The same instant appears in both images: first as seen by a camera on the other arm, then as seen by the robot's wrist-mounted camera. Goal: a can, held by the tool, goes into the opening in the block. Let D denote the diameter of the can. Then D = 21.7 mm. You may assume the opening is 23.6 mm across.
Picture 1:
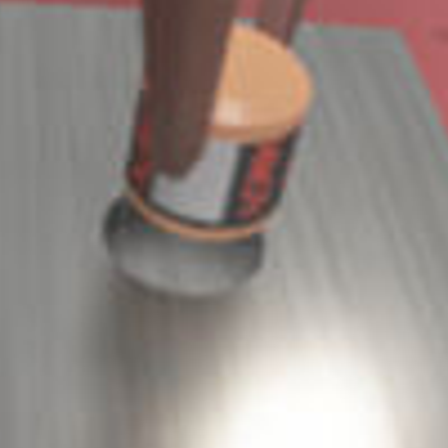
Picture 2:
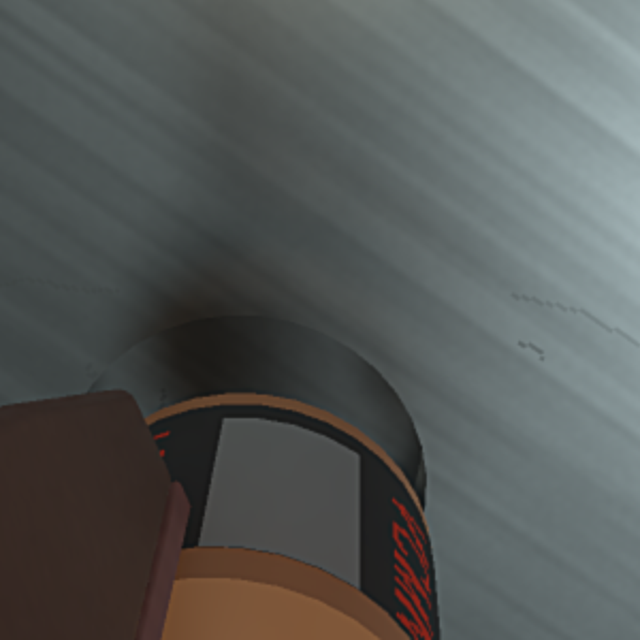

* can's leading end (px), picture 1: (200, 195)
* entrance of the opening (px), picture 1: (184, 235)
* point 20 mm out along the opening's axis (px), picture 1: (209, 124)
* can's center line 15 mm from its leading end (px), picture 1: (219, 109)
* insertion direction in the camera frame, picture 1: [-0.16, 0.71, 0.68]
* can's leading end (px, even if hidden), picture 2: (247, 547)
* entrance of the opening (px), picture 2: (243, 486)
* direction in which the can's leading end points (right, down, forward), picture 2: [0.00, -0.25, 0.97]
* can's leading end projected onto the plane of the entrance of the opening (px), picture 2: (256, 482)
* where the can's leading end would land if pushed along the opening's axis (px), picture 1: (190, 238)

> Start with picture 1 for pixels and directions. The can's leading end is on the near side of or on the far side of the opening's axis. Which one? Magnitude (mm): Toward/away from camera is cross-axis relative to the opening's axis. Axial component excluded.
0.3 mm to the near side

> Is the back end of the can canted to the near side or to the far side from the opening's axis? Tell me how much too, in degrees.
0 deg

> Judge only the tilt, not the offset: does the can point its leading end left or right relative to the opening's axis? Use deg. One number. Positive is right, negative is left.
0
